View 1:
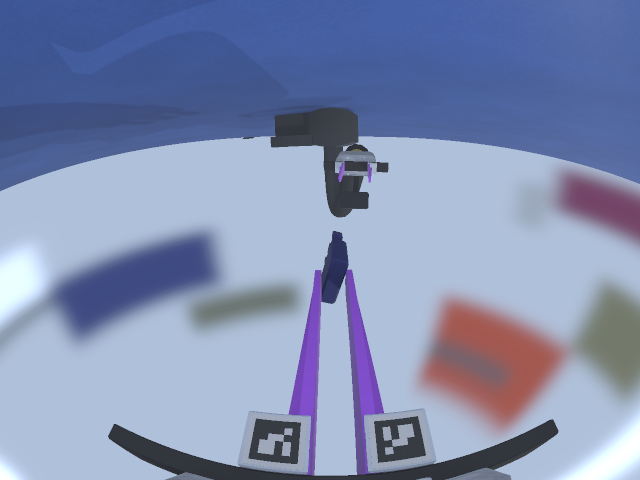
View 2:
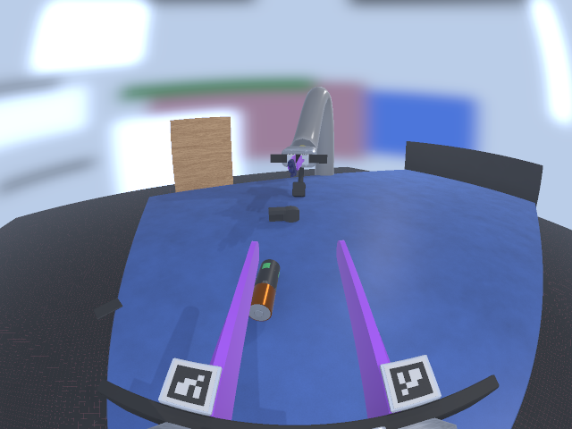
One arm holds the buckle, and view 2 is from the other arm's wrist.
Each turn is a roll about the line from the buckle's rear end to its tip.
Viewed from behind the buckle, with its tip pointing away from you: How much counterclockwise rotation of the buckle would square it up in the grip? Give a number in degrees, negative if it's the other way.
15

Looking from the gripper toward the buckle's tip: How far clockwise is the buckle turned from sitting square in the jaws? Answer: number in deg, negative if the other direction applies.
15
